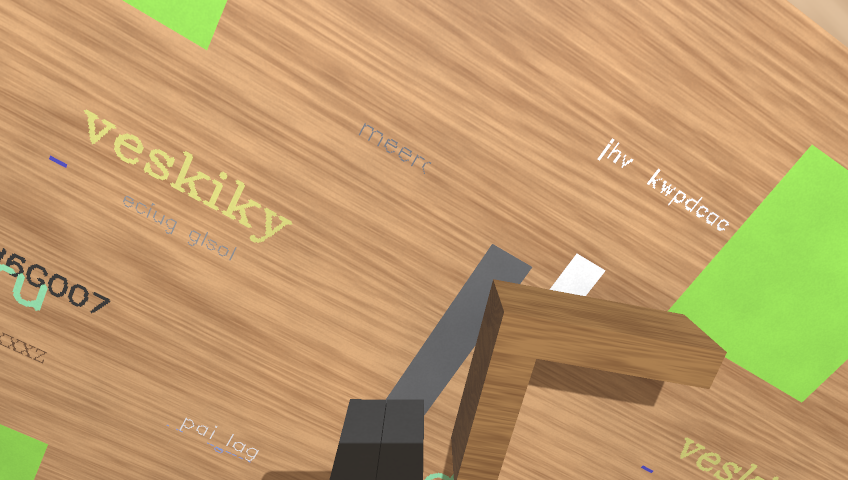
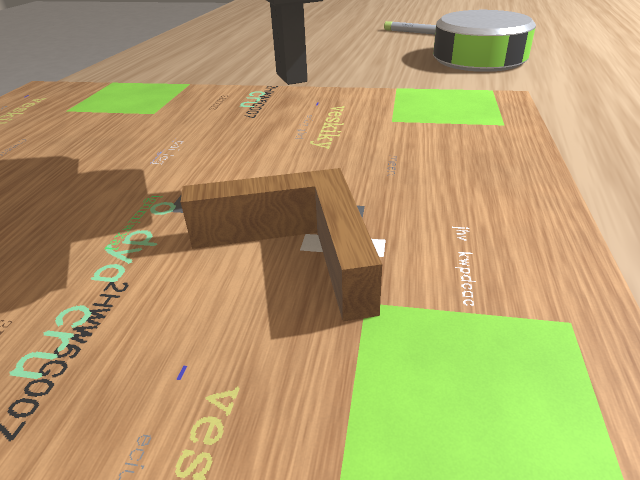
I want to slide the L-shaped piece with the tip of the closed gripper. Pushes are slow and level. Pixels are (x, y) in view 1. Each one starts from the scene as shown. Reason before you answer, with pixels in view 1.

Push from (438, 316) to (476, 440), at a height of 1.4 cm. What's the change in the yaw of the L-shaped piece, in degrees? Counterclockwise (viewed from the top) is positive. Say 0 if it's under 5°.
Center of mass: (546, 364)
Looking along the push, its line passes 3.2 cm right of the center of mass.
Pushing on the right turns it counterclockwise.
Answer: 16

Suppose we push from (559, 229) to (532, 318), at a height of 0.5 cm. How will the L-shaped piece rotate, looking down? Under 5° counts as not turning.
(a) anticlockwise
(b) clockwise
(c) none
Center of mass: (546, 364)
Looking along the push, its line passes 0.7 cm right of the center of mass.
Pushing on the right turns it counterclockwise.
Answer: a

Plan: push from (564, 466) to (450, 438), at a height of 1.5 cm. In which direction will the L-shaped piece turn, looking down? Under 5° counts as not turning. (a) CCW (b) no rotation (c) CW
Center of mass: (546, 364)
Looking along the push, its line passes 3.9 cm left of the center of mass.
Pushing on the left turns it clockwise.
Answer: c

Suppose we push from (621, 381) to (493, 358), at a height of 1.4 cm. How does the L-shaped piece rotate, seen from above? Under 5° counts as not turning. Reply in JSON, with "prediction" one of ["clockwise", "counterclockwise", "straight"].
Center of mass: (546, 364)
Looking along the push, its line passes 0.1 cm left of the center of mass.
That leaves almost no lever to turn it.
Answer: {"prediction": "straight"}

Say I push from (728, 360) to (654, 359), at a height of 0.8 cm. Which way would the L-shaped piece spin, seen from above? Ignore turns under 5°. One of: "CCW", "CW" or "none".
Center of mass: (546, 364)
Looking along the push, its line passes 0.1 cm left of the center of mass.
That leaves almost no lever to turn it.
Answer: none
